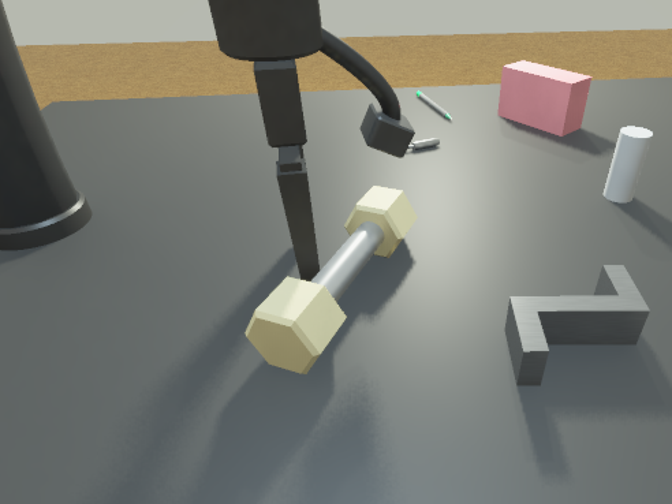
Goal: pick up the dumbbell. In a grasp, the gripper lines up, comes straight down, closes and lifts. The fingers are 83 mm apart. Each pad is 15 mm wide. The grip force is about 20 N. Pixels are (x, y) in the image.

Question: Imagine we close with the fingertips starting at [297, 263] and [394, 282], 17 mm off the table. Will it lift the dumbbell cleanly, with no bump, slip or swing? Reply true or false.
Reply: true
